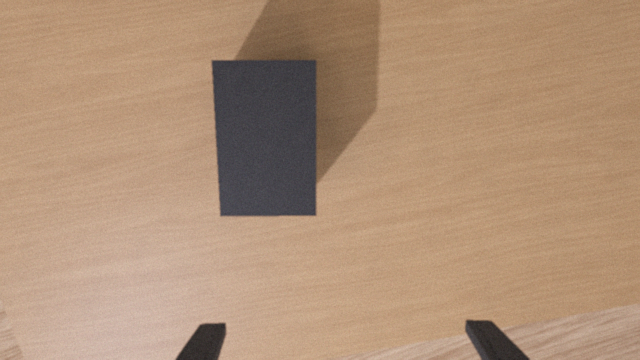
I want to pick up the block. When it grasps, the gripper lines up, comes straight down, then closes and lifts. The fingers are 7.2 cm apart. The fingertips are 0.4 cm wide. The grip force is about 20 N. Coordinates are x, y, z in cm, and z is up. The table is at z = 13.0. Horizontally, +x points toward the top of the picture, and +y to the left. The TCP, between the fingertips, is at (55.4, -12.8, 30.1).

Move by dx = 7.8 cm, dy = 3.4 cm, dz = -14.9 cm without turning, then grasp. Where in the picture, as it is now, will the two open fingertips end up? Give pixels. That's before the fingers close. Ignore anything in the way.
(207, 63) and (332, 63)

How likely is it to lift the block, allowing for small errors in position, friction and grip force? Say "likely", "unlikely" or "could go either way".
could go either way

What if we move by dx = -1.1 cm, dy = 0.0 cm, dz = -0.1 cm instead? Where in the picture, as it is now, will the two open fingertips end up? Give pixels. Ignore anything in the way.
(229, 356) and (460, 353)

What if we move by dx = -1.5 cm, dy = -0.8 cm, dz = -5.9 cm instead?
(270, 283) and (435, 282)

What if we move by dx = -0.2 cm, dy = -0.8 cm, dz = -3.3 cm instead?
(264, 283) and (456, 281)

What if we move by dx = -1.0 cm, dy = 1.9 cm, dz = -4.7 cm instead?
(202, 285) and (379, 283)
